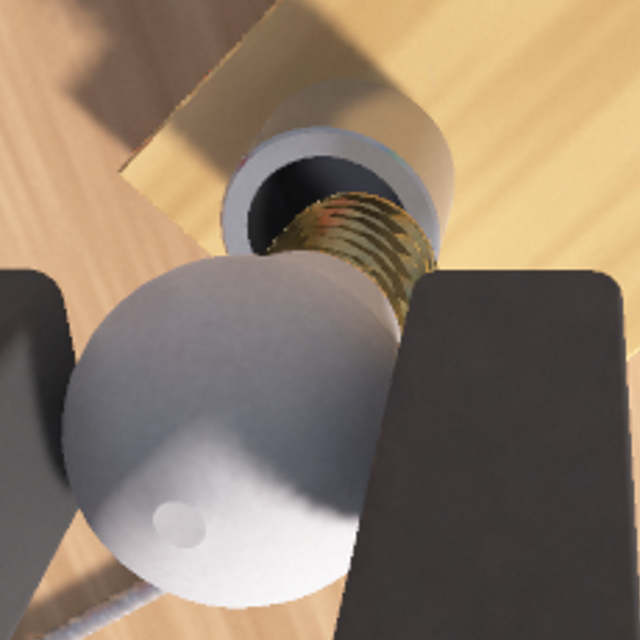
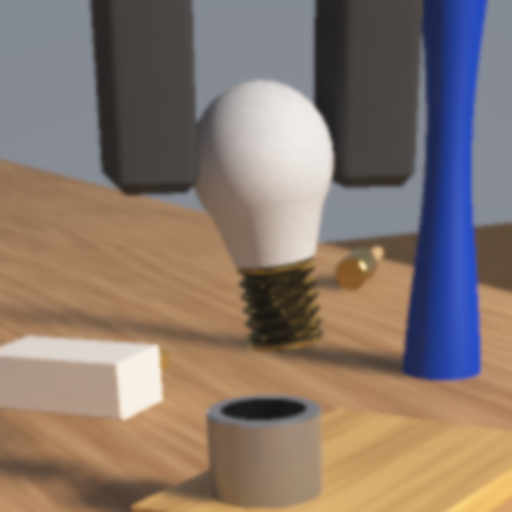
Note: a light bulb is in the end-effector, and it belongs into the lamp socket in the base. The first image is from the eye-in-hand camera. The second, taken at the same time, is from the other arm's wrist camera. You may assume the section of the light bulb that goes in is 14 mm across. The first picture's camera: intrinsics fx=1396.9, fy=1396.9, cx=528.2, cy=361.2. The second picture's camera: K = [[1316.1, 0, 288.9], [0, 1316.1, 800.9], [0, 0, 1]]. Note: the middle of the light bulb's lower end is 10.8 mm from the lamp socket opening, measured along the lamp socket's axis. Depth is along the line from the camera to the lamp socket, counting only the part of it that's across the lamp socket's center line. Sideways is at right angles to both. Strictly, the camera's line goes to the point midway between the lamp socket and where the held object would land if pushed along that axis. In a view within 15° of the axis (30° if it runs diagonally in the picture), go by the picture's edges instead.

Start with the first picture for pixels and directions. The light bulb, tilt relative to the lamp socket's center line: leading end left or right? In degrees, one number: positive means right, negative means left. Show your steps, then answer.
Leading end at (362, 264)
30 mm back along its center line: (242, 435)
If it were straight, that would be at (291, 449)
The difference has a component of 51.1 px left
At about 14.96 px/mm, that's 51.1 / 14.96 = 3.4 mm
Its rear end leans asin(3.4 / 30) = 7° that way, so its leading end points right
Final answer: 7
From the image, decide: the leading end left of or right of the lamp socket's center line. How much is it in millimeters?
3.7 mm right
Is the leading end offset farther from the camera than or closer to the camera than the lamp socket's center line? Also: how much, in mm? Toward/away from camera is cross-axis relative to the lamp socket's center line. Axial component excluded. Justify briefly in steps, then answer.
The first picture: leading end at (362, 264), lamp socket at (329, 234)
The second picture: leading end at (286, 342), lamp socket at (263, 409)
Let g be the gap along the axis, d the offset away from the first picture's camera, and s the offset to the right in the first picture
s ≈ 3.7 mm
In the first picture it looks 1.2 mm out along the axis: 0.44 g + 0.9 d - 0.03 s = 1.2
In the second picture it looks 11.2 mm out along the axis: 0.97 g - 0.24 d - 0.05 s = 11.2
Solving: g = 10.8 mm, d = -3.8 mm
Final answer: 3.8 mm closer
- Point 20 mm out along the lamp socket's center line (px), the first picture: (285, 332)
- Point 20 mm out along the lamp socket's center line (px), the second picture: (259, 291)
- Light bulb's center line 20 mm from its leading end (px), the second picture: (269, 221)
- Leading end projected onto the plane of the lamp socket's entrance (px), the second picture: (287, 404)
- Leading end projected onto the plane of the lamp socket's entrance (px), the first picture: (380, 216)
